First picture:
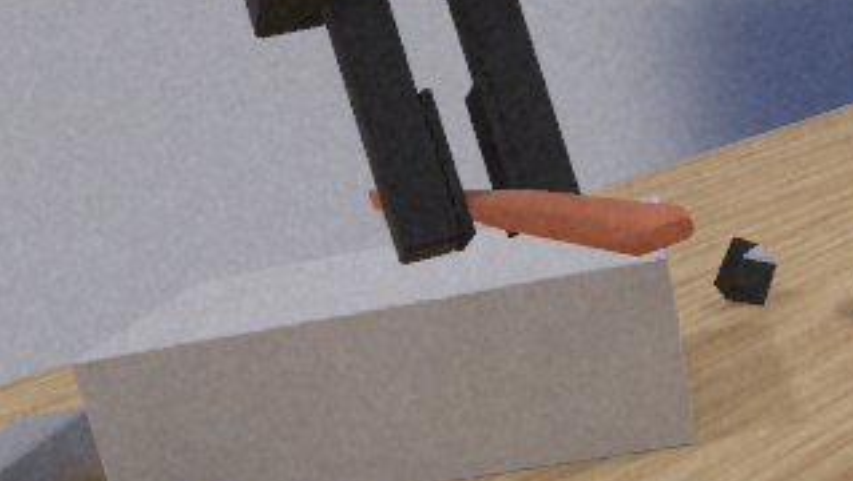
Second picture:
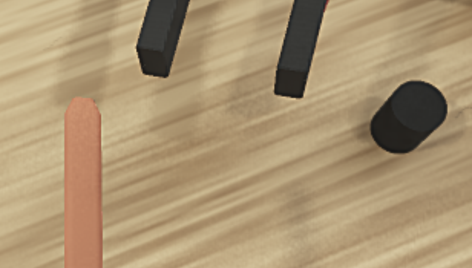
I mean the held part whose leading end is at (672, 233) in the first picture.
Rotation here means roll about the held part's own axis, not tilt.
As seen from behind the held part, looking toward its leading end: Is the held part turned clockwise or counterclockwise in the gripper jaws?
Clockwise
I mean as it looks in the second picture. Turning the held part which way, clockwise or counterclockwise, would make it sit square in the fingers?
Counterclockwise
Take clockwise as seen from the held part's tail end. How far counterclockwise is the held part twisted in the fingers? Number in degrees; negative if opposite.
-6
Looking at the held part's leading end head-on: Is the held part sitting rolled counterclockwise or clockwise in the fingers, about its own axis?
Counterclockwise
